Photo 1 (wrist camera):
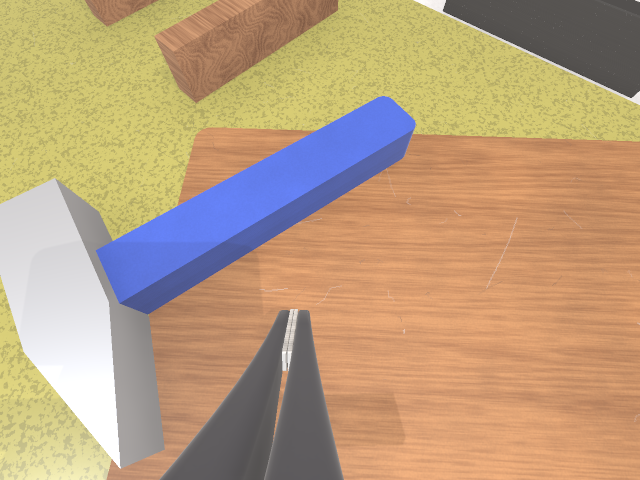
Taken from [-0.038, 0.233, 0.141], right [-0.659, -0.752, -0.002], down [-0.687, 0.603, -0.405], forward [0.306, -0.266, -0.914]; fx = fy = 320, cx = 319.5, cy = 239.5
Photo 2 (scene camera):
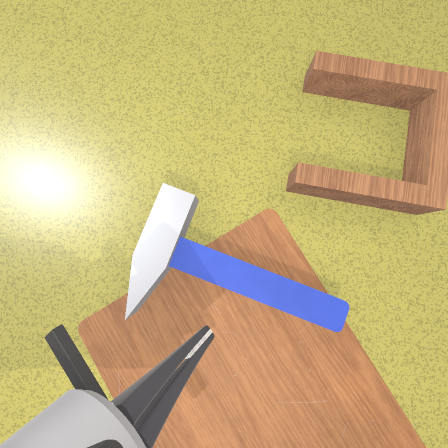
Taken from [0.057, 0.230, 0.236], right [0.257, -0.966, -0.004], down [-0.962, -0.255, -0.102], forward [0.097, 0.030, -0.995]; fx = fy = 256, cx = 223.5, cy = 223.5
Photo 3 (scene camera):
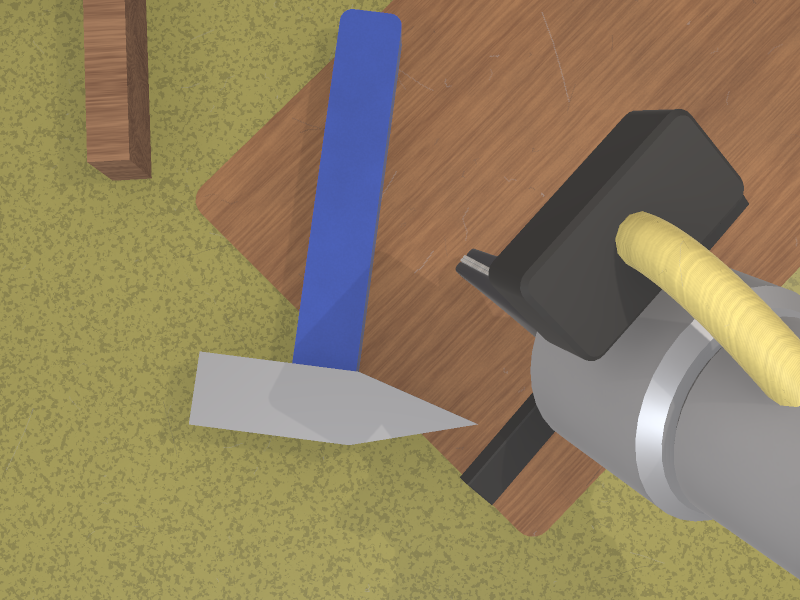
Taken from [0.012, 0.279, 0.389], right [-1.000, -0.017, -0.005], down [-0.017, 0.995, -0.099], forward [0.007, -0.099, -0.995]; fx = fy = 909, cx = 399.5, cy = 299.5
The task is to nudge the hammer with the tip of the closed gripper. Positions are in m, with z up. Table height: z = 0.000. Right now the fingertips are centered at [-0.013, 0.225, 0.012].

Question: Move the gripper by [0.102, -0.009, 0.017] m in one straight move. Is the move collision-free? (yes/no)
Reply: no
